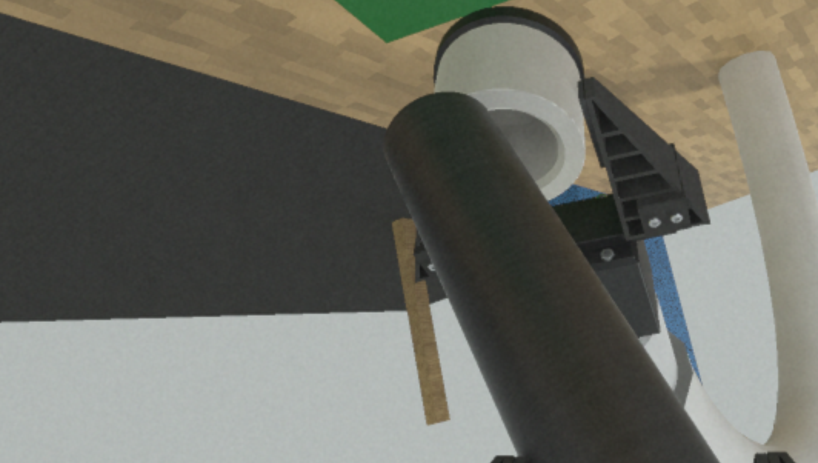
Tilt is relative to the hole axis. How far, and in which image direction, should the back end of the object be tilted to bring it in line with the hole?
22.5° to the left
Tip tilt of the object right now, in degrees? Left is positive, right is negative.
+22.5°
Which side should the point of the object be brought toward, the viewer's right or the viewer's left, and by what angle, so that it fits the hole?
The viewer's right, 22.5°
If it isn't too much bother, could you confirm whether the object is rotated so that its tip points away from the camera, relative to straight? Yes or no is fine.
Yes
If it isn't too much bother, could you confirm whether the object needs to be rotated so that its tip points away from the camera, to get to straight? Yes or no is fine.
No
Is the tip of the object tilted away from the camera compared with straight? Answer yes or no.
yes
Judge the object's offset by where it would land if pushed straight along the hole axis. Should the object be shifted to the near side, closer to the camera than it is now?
No
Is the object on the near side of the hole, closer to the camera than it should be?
Yes
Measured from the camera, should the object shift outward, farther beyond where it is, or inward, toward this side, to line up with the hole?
Outward
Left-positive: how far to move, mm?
-18.3 mm
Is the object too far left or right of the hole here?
left
